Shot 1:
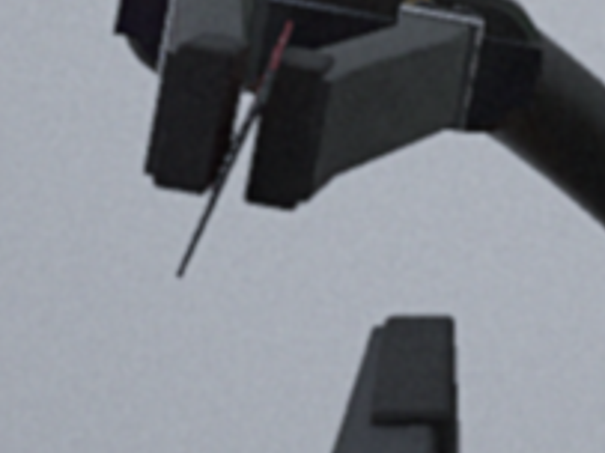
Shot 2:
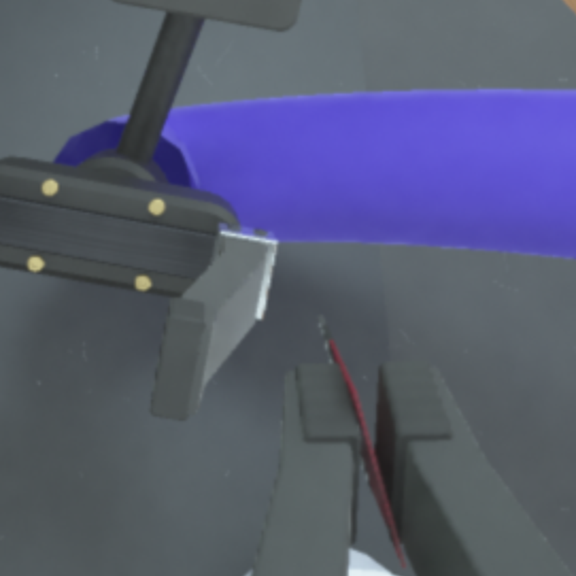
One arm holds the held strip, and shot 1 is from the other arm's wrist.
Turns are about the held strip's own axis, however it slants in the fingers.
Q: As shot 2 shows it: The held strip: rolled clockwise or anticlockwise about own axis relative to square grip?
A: Anticlockwise

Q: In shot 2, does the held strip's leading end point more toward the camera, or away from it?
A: Away

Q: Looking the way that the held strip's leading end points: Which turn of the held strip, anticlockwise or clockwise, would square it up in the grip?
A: Clockwise
